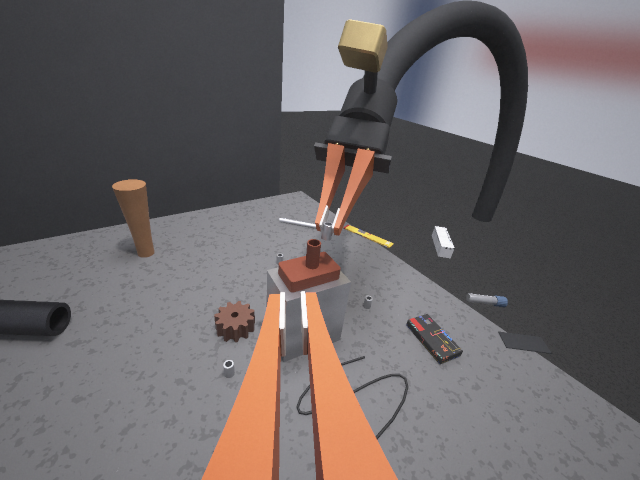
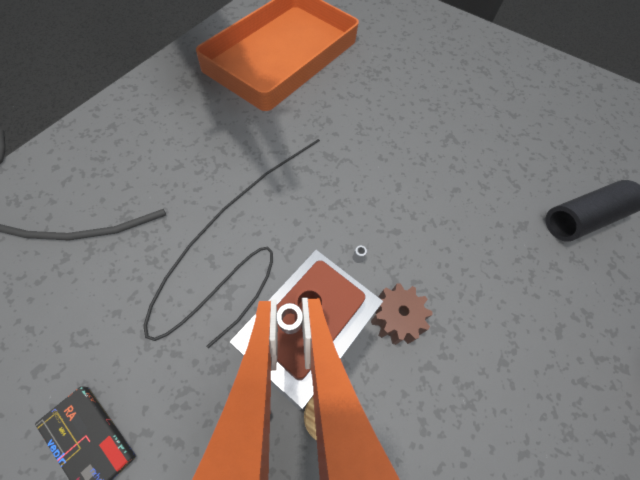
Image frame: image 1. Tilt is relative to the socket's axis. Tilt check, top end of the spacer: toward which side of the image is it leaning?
Right

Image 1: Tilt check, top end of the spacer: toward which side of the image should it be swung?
Left

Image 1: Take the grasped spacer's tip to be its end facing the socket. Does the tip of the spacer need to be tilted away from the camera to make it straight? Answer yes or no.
yes

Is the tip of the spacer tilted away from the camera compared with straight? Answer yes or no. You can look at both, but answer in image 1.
no

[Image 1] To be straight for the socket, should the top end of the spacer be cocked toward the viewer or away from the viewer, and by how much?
Toward the viewer, 6°

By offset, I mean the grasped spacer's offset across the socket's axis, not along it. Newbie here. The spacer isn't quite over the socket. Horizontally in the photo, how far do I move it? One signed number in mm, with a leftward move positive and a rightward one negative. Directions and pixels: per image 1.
+11 mm

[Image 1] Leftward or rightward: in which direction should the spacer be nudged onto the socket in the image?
Leftward

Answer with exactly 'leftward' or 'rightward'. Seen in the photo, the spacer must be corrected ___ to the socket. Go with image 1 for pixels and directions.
leftward

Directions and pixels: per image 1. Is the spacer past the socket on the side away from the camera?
Yes
